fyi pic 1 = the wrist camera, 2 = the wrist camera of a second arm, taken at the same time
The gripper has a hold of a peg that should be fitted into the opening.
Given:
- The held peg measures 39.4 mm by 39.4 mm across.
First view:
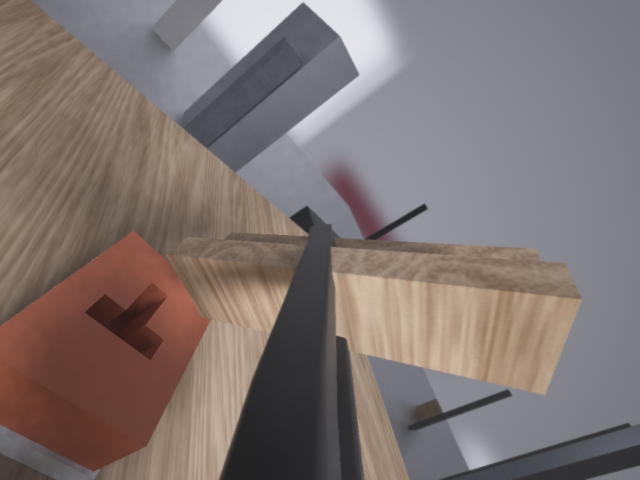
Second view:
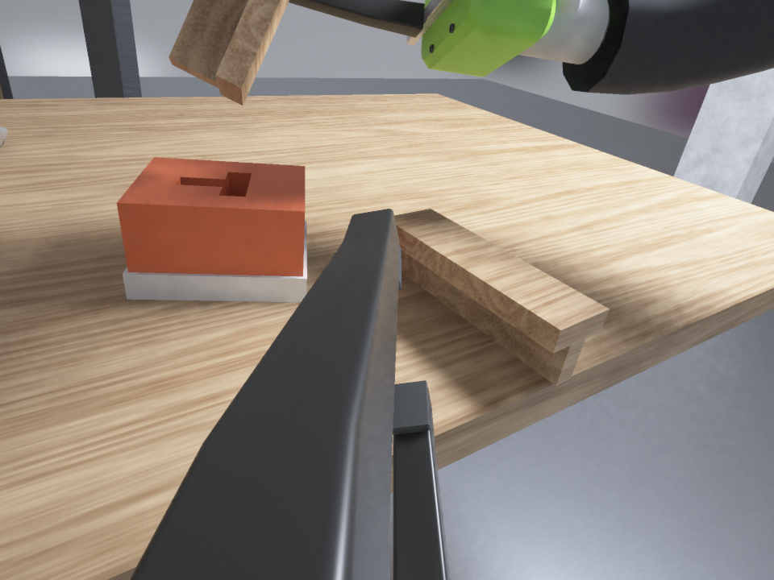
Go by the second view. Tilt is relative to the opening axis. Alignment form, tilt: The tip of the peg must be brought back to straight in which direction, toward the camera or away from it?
The tip must be brought back 23° away from the camera.

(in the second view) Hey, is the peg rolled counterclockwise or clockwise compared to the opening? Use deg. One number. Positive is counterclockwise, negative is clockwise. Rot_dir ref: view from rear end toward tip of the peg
0

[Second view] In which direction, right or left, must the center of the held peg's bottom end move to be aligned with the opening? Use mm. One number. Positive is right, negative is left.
0.1
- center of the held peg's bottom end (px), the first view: (212, 262)
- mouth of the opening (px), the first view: (141, 310)
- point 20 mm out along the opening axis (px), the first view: (164, 294)
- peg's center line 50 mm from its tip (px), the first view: (296, 272)
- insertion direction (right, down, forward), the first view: [-0.81, 0.51, 0.28]
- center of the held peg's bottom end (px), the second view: (206, 79)
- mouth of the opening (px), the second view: (213, 182)
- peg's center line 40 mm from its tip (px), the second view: (237, 11)
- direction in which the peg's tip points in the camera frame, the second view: [-0.40, 0.92, 0.00]
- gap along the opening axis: 57.1 mm
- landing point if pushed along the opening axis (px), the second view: (213, 182)
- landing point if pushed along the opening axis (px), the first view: (142, 310)
